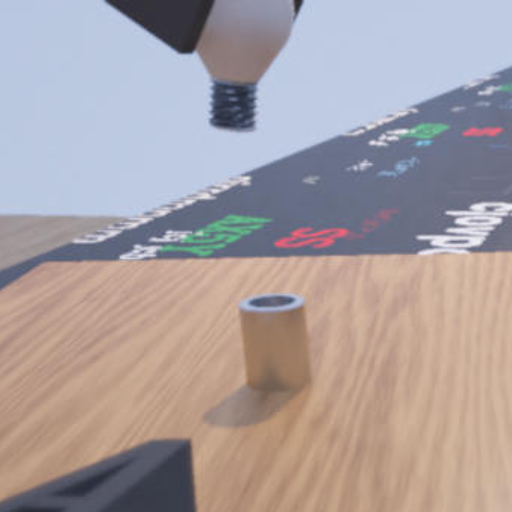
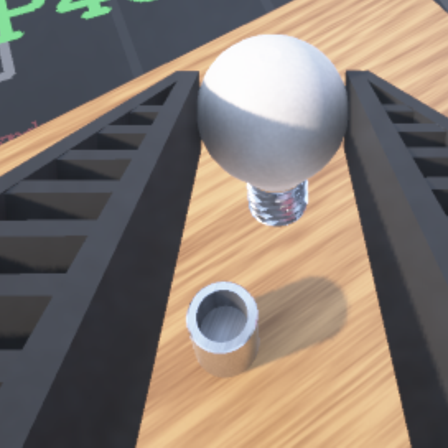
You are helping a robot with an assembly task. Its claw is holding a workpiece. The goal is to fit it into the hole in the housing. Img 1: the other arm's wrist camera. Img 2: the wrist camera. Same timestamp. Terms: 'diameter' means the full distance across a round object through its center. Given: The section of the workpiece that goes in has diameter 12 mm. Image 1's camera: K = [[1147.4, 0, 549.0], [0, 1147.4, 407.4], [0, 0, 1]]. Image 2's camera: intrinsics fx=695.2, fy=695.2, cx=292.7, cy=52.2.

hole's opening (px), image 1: [271, 301]
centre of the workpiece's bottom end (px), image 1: [232, 127]
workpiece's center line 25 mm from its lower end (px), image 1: [236, 21]
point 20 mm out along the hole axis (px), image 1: [264, 228]
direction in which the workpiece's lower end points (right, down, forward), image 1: [-0.14, 0.91, 0.39]
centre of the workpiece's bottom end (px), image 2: [278, 203]
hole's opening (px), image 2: [222, 315]
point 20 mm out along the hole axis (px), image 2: [216, 286]
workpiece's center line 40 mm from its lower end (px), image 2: [269, 57]
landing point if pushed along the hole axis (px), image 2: [277, 289]
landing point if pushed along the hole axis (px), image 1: [252, 316]
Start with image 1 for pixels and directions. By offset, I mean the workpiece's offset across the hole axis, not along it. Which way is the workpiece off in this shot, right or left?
It's off to the left.
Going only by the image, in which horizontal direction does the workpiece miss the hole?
Leftward
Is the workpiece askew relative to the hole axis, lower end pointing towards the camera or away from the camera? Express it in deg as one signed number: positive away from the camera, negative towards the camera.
5
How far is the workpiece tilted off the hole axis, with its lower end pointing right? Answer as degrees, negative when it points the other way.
-8
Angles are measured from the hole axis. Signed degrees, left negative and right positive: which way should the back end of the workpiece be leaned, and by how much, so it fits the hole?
-8°
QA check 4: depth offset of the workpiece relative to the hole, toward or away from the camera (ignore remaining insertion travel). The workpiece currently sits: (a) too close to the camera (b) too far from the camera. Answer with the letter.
a
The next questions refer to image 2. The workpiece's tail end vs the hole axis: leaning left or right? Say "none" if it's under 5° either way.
none
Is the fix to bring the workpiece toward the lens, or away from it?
Toward the lens, 5 mm.
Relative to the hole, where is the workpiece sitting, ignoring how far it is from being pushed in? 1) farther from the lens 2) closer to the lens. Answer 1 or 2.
1
